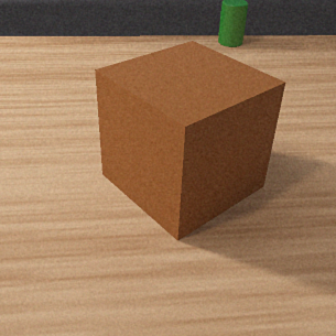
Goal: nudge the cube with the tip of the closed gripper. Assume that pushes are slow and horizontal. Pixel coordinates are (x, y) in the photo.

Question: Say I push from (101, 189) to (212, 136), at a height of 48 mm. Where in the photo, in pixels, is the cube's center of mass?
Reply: (185, 132)

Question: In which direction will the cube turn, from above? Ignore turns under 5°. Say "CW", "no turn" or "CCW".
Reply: CCW
